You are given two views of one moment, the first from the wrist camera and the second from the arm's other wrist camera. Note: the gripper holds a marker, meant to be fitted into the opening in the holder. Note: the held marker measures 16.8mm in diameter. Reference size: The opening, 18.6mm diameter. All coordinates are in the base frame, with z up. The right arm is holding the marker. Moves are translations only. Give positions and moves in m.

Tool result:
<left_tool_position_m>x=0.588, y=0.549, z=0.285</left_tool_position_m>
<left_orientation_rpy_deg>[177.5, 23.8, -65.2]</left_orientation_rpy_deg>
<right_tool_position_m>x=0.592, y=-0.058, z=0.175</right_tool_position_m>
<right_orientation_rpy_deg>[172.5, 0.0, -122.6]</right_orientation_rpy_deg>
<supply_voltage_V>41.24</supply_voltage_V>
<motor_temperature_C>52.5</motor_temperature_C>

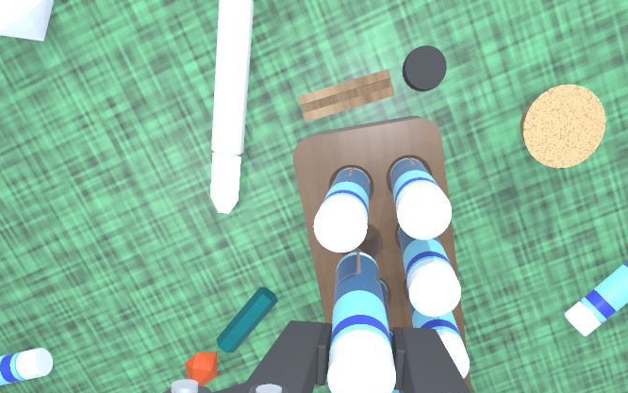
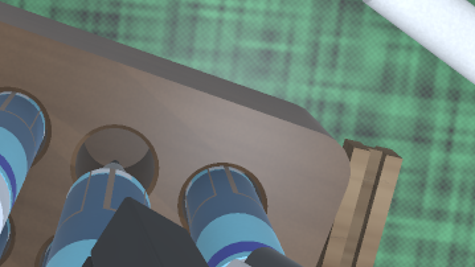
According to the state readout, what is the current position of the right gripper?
x=0.592, y=-0.058, z=0.175

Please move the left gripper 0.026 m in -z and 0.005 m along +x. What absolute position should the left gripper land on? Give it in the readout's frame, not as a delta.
x=0.593, y=0.549, z=0.259
